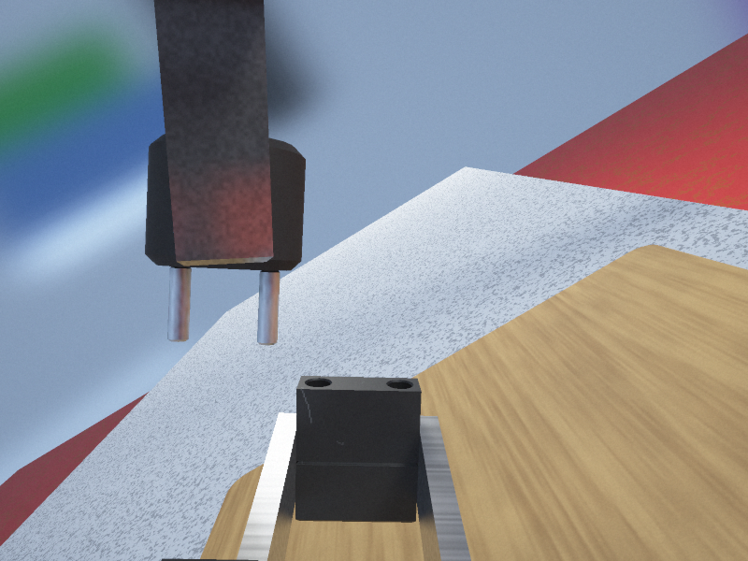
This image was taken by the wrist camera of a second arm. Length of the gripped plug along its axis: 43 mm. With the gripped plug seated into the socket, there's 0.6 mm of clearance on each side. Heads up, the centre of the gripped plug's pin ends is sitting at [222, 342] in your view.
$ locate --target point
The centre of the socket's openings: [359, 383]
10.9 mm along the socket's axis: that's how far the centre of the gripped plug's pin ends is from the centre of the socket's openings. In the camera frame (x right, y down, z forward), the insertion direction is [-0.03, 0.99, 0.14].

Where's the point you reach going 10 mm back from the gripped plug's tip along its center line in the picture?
[224, 296]
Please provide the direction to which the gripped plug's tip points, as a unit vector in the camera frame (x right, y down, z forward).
[-0.05, 1.00, 0.02]
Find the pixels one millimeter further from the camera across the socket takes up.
1.5
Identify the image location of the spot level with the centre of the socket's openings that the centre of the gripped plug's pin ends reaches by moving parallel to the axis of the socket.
[223, 390]
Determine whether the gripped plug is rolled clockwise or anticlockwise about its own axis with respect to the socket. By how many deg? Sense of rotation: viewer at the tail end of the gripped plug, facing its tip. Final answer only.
1.9° anticlockwise
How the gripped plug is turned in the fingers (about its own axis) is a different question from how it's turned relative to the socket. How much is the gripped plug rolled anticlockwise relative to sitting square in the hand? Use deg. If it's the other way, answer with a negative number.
-13.5
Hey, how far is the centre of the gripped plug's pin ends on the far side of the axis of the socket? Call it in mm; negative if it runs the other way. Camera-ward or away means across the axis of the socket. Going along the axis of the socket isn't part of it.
-3
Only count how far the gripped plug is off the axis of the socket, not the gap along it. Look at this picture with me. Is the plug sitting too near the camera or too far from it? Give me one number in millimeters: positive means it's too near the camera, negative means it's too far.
+3 mm
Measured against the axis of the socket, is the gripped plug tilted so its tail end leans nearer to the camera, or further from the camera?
Further
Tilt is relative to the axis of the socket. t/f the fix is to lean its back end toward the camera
true
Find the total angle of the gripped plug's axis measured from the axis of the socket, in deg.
6.9
